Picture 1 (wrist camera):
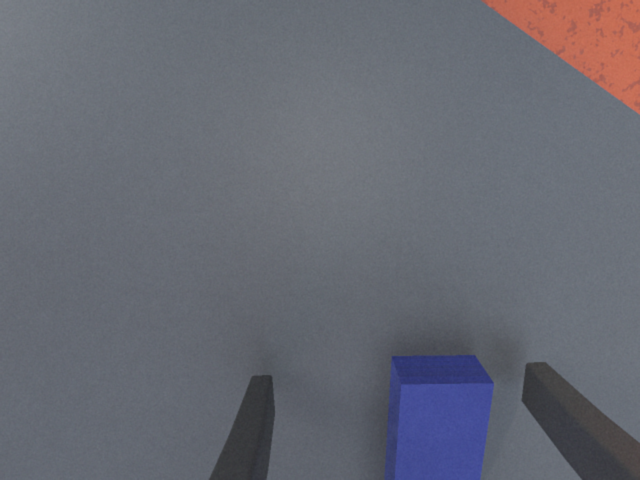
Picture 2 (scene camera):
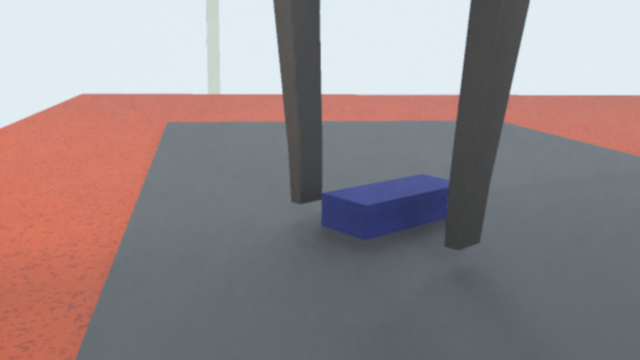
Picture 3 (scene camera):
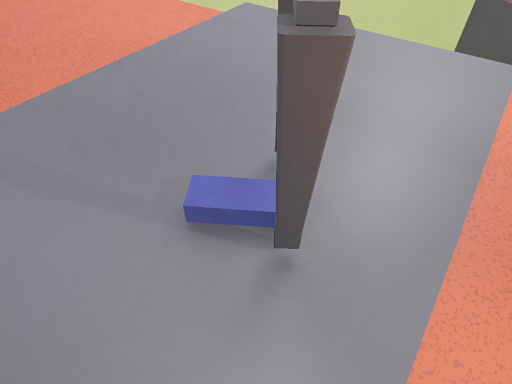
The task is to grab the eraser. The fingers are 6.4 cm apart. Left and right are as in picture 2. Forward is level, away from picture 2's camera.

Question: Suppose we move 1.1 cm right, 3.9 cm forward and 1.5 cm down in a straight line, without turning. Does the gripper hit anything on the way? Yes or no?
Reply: Yes
